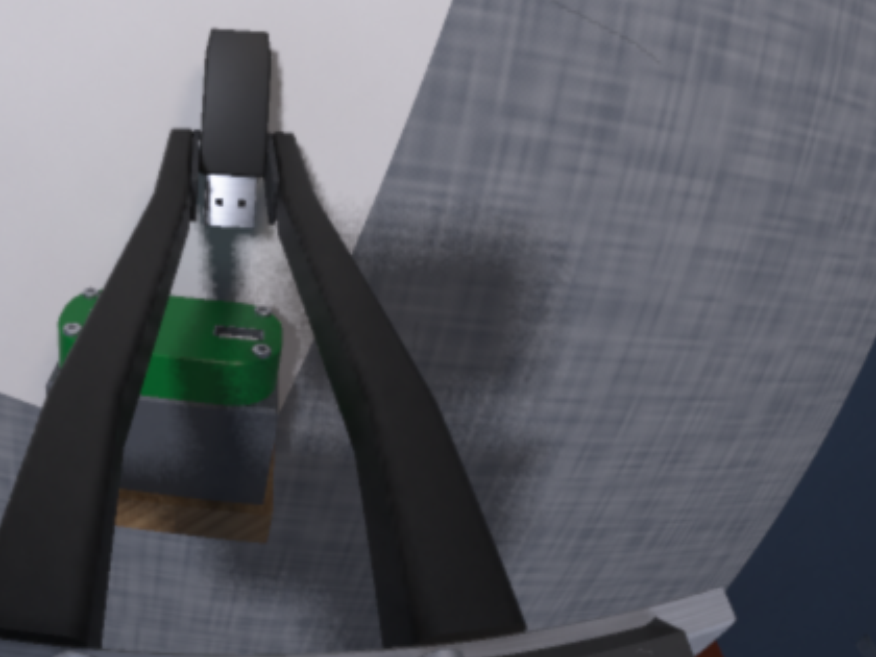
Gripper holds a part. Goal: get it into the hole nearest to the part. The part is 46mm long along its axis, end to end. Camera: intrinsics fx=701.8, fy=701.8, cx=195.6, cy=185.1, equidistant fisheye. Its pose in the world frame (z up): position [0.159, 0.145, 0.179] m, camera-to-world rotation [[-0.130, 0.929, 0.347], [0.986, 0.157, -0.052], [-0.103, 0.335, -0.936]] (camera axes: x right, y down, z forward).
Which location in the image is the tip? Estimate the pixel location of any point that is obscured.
[228, 226]

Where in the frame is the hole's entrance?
[239, 332]

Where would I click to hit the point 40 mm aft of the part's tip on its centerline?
[237, 58]

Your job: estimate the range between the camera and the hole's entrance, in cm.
18.2 cm

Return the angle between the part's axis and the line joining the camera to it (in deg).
87°

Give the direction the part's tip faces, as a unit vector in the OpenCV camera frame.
[-0.06, 1.00, -0.01]

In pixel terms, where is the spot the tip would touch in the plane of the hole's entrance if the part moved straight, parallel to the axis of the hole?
[218, 337]

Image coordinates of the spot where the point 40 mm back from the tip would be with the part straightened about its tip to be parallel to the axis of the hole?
[242, 58]

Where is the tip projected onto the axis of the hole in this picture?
[250, 223]

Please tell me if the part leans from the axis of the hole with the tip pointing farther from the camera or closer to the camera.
Closer

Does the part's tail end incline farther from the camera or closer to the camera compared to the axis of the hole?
Farther

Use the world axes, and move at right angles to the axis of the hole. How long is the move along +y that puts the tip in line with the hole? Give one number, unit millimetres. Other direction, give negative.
5

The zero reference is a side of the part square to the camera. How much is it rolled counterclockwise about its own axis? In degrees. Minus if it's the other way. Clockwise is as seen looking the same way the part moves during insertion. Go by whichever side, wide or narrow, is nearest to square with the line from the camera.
3

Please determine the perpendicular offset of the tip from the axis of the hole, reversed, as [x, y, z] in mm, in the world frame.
[-0.4, 5.1, -3.0]

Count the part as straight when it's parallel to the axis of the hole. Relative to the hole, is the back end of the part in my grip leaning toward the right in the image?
No

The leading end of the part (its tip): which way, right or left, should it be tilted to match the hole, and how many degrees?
Left, 2°

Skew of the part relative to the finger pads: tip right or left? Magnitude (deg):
Left, 1°

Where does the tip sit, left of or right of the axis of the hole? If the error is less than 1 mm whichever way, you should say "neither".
Left

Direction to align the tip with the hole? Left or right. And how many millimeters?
Right, 5 mm

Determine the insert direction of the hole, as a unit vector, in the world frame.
[1.00, 0.07, 0.00]

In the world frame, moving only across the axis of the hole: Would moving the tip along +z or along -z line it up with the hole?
-z
